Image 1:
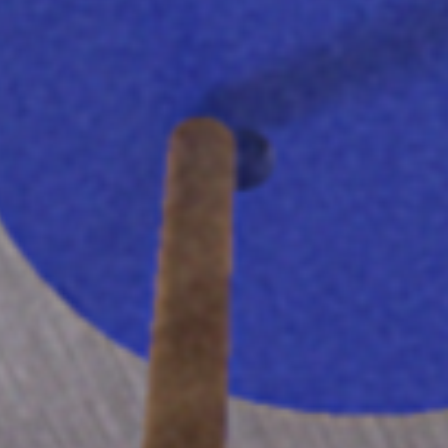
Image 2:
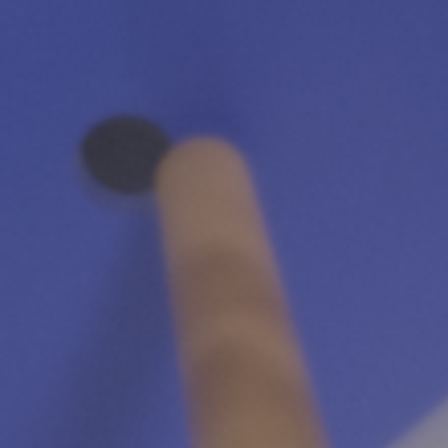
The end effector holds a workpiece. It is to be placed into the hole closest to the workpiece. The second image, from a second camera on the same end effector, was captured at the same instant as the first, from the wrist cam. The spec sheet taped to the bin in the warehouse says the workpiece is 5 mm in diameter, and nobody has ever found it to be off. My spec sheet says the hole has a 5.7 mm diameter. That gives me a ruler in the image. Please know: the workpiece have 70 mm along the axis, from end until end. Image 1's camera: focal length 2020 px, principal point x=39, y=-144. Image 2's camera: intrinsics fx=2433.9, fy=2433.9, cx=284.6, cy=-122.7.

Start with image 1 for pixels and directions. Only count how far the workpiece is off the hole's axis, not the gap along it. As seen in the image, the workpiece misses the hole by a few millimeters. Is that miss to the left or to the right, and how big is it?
To the left, 2.6 mm
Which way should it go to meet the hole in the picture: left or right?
Right
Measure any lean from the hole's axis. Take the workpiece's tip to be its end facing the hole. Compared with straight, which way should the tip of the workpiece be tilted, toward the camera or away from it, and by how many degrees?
Toward the camera, 2.6°
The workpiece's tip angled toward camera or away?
away
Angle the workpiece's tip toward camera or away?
toward
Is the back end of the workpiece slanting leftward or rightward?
It slants leftward.
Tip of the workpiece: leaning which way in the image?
Right
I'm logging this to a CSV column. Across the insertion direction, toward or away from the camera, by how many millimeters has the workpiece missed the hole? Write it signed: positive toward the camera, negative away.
3.4
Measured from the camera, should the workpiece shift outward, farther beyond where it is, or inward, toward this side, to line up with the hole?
Outward
